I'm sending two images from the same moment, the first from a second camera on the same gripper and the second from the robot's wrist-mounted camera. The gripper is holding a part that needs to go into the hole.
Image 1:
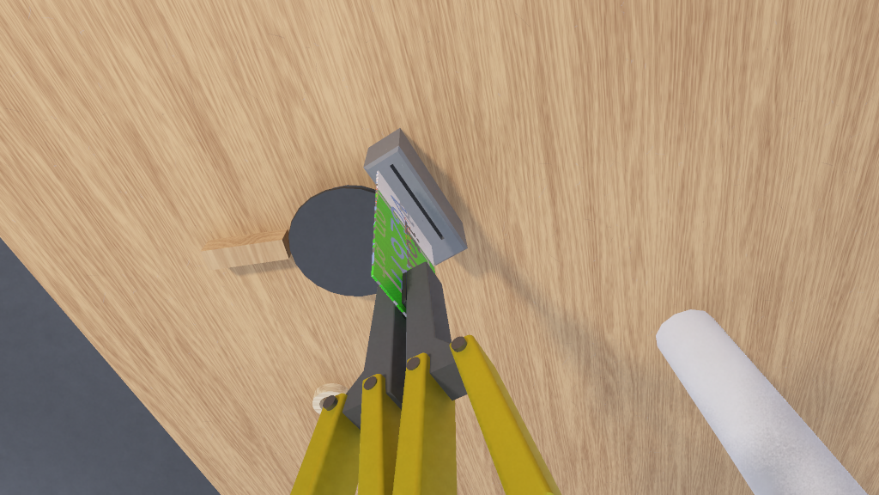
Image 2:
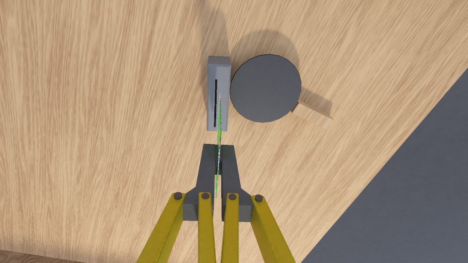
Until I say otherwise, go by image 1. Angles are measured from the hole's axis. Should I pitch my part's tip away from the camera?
Yes.
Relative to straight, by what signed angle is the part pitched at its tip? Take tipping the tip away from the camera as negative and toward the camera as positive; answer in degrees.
+4°
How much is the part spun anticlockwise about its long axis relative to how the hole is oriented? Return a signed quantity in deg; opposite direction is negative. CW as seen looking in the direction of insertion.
-2
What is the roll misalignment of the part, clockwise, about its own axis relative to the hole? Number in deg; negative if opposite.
+2
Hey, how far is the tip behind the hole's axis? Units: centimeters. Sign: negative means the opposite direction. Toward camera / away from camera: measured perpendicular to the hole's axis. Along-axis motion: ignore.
-0.5
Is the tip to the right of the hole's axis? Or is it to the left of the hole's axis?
Left
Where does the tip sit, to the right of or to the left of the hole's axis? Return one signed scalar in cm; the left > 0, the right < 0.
+0.7
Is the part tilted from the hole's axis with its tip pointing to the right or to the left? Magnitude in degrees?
2 deg left
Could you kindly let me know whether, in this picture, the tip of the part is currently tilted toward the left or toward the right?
The tip is tilted toward the left.
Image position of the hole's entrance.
[418, 203]
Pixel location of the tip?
[405, 210]
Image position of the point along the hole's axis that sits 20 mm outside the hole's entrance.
[418, 219]
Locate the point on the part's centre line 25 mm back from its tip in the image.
[407, 236]
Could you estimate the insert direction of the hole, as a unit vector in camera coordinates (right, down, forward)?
[-0.05, -0.51, 0.86]
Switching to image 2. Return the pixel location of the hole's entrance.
[215, 104]
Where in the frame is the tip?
[218, 119]
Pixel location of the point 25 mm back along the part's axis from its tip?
[218, 129]
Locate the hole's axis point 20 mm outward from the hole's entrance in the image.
[215, 112]
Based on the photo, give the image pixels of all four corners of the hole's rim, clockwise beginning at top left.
[215, 79], [217, 79], [215, 126], [213, 126]
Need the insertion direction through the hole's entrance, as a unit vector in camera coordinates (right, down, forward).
[-0.05, -0.51, 0.86]
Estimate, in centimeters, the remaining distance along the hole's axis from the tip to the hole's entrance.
1.9 cm
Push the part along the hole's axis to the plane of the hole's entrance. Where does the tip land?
[218, 111]
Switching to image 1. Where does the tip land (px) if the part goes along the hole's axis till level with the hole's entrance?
[406, 196]
